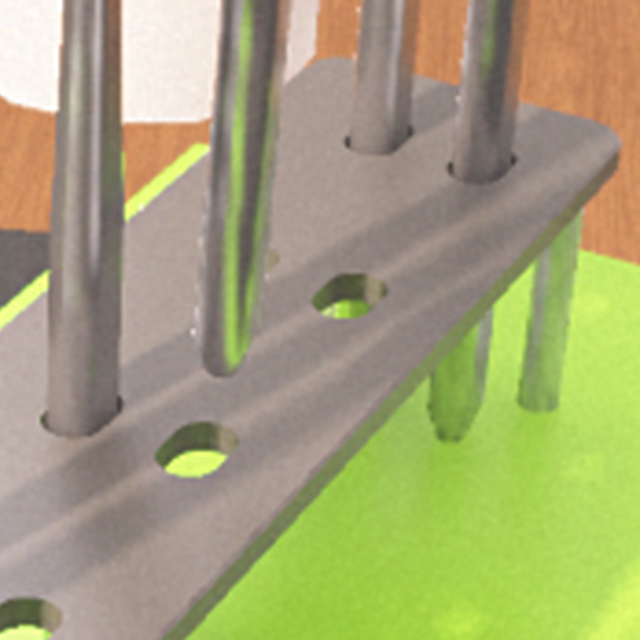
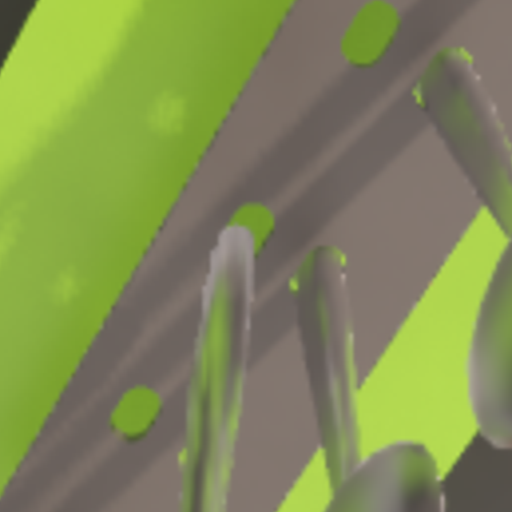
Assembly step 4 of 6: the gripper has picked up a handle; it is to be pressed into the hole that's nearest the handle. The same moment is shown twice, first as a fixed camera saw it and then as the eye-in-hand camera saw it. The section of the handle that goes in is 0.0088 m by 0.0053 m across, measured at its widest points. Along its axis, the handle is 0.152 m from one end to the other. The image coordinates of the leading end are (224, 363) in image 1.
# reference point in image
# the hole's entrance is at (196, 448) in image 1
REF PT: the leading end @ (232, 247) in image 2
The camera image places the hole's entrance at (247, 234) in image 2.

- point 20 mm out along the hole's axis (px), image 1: (206, 264)
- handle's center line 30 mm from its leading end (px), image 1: (250, 70)
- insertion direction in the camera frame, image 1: [-0.01, 0.80, 0.59]
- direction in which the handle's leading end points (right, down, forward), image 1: [-0.04, 0.79, 0.61]
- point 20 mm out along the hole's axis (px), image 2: (247, 276)
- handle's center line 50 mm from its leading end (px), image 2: (219, 366)
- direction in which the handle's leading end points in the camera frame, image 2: [0.03, -0.41, 0.91]
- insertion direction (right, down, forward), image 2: [0.00, -0.43, 0.90]
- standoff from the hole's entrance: 10.2 mm
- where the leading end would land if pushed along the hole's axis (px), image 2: (232, 226)
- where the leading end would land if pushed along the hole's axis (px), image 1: (219, 455)
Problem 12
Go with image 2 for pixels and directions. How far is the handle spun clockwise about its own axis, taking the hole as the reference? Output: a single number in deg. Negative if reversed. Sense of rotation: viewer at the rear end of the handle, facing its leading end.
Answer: -10
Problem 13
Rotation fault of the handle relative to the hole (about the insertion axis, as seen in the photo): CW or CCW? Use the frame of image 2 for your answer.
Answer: CCW
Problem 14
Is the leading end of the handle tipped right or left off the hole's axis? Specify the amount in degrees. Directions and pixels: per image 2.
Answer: right, 1 deg
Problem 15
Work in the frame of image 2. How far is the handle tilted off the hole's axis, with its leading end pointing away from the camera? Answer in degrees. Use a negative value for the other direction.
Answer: 1
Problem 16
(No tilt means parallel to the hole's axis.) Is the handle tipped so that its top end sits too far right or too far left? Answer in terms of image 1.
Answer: right
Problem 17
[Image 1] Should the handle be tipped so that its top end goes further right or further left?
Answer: left
